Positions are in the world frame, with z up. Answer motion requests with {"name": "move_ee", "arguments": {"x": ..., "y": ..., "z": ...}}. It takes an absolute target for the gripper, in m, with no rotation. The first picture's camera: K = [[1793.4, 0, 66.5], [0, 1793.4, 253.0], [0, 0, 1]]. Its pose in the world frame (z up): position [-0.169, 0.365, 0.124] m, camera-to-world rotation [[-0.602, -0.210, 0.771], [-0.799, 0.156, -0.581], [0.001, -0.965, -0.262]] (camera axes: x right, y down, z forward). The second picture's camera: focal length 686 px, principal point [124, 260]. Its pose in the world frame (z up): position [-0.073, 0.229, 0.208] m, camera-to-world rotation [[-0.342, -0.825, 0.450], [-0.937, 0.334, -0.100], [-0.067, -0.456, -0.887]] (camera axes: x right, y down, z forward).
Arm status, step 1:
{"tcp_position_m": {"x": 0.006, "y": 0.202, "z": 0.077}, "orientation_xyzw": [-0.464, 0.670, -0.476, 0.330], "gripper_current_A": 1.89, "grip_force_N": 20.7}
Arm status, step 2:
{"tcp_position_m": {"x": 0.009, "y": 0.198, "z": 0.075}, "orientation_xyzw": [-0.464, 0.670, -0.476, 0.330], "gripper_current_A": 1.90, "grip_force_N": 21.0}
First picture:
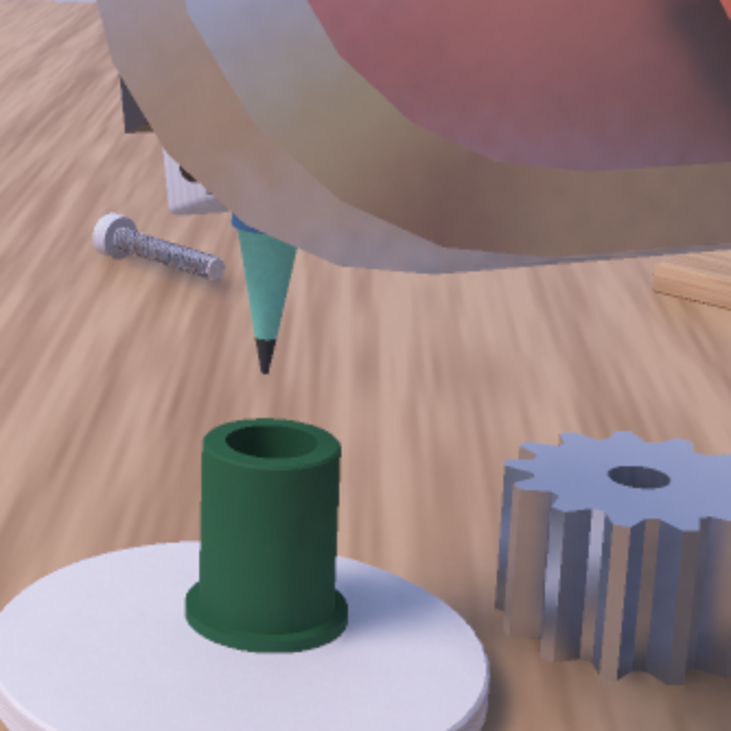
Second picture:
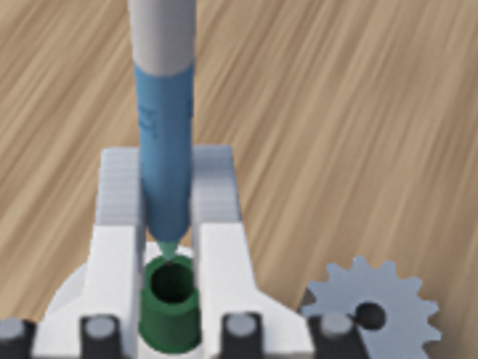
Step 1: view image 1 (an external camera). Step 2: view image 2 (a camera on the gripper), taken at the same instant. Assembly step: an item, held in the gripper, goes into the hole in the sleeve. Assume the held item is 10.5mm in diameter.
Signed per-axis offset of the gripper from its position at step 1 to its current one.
{"x": 0.003, "y": -0.004, "z": -0.002}
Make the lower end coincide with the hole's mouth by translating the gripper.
{"name": "move_ee", "arguments": {"x": 0.008, "y": 0.197, "z": 0.065}}
